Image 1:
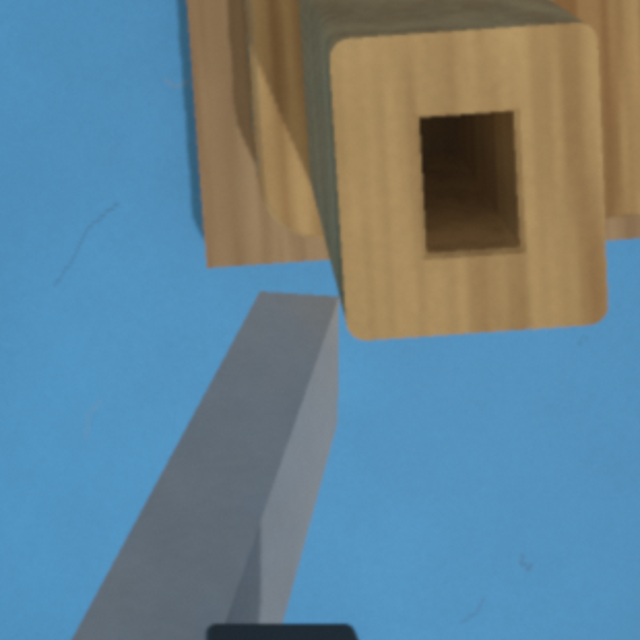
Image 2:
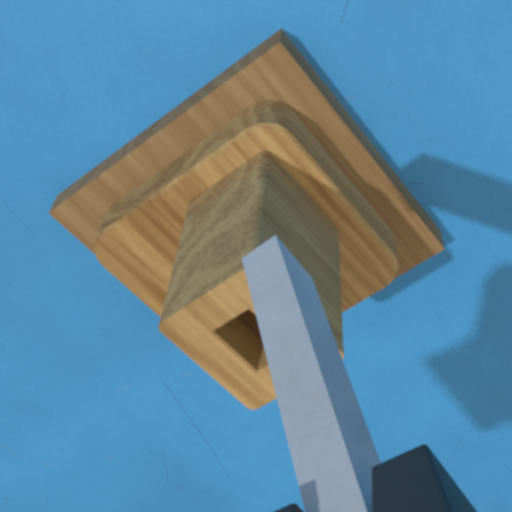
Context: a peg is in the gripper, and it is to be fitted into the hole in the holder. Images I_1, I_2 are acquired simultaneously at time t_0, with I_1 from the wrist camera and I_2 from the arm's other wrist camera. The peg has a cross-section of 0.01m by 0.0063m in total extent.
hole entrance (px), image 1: [470, 183]
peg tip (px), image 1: [298, 356]
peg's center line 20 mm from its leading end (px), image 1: [258, 459]
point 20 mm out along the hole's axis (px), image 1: [525, 269]
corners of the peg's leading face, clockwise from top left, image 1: [259, 291], [339, 296], [337, 421], [258, 415]
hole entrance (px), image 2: [253, 342]
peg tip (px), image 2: [277, 268]
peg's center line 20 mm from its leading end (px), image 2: [301, 345]
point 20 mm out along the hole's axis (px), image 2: [244, 427]
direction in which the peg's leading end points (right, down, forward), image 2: [-0.25, -0.53, 0.81]
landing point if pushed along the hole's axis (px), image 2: [278, 252]
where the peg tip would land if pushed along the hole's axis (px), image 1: [295, 334]
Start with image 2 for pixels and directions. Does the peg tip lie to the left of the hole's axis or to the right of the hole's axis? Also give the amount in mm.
3 mm right
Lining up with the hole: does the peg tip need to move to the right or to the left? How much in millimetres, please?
3 mm left
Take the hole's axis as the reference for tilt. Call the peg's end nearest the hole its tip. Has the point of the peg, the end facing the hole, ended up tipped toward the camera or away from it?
Away from it
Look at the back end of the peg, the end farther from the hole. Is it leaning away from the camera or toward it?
Toward it
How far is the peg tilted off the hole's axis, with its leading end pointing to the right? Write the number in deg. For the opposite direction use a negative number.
-11
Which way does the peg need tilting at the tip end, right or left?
Right
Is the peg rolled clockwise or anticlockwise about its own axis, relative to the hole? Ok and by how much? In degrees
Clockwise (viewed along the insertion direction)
4° clockwise
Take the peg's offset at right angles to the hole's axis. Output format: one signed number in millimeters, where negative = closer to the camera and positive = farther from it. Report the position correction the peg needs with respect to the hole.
19
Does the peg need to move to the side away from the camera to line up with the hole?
Yes
